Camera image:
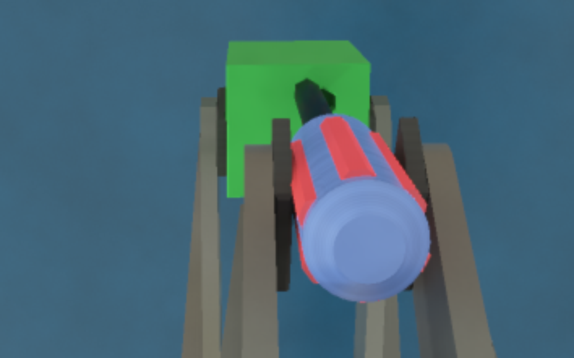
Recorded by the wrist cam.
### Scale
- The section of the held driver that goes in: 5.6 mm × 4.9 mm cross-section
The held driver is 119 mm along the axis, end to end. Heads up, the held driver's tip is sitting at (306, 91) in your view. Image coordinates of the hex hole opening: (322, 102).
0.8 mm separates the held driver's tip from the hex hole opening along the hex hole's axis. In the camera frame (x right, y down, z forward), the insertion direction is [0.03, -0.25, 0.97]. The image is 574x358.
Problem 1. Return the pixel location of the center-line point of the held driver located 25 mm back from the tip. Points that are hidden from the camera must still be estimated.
(313, 110)
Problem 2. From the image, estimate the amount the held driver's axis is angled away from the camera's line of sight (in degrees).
8
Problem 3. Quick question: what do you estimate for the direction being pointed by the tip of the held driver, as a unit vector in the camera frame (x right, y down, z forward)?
[0.03, -0.25, 0.97]
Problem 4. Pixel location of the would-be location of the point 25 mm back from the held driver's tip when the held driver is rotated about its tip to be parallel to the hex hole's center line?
(313, 110)
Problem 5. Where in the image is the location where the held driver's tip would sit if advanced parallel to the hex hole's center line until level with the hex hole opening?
(306, 90)
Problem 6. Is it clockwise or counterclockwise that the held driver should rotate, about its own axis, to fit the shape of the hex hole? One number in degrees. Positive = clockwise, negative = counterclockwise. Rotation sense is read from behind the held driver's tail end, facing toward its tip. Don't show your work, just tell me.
-2
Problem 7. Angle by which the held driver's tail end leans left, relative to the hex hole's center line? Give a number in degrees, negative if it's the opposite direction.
0
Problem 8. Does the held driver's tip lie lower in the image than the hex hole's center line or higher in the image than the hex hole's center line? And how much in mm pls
2.5 mm higher
